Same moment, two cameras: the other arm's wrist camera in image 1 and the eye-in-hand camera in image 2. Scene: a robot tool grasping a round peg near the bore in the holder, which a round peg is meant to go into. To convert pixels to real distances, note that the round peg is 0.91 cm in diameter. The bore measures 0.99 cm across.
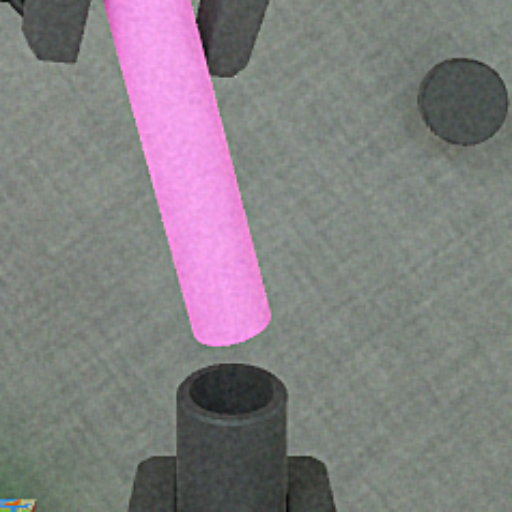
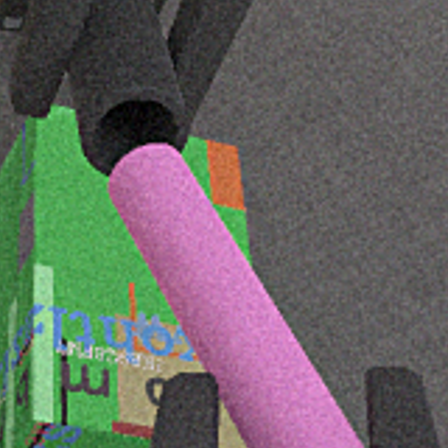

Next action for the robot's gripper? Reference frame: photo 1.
Tilt the round peg's back end 14° to the right, pivoting on its tip. Then guide it straight in.
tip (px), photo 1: (232, 323)
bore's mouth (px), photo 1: (231, 390)
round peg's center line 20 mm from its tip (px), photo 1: (190, 163)
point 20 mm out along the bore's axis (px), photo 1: (232, 230)
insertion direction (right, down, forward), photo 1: [0.00, 0.98, 0.22]
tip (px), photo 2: (146, 177)
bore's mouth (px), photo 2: (135, 135)
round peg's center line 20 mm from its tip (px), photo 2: (216, 296)
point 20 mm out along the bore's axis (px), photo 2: (161, 241)
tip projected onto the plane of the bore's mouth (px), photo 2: (135, 134)
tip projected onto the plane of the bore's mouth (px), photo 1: (232, 391)
